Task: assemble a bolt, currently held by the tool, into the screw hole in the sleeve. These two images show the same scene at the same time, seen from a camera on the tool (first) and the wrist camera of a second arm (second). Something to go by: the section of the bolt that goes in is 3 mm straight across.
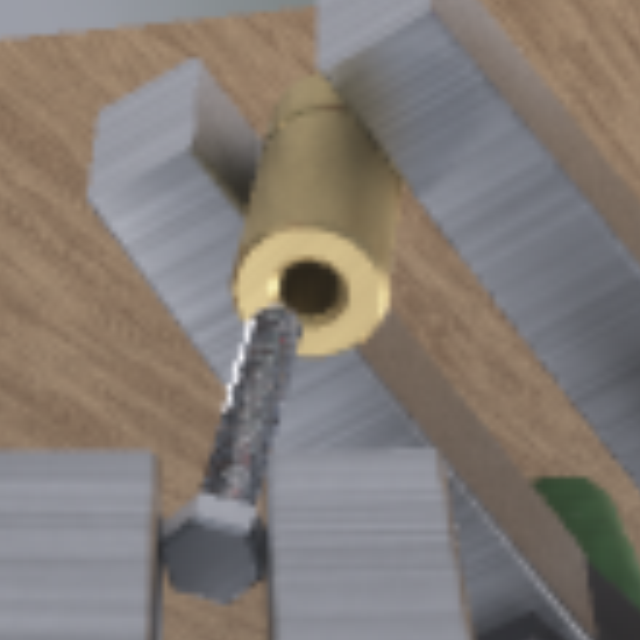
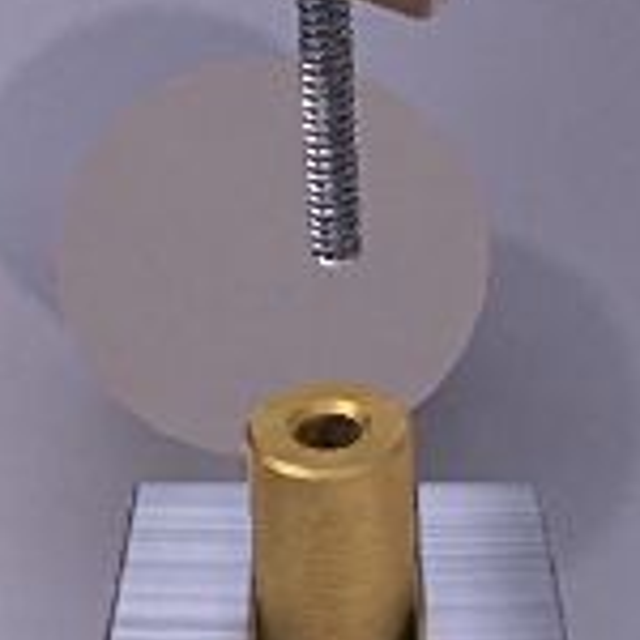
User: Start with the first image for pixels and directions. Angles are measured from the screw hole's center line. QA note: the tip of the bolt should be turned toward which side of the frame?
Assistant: Left
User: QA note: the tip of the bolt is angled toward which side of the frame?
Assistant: Right
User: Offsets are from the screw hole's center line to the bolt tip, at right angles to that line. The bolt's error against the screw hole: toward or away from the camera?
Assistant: Toward
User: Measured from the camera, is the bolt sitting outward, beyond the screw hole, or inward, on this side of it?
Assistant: Inward
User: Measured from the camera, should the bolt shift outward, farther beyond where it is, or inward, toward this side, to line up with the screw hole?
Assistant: Outward
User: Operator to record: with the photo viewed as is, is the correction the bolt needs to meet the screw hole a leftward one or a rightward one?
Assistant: Rightward
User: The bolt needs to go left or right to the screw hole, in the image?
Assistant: Right
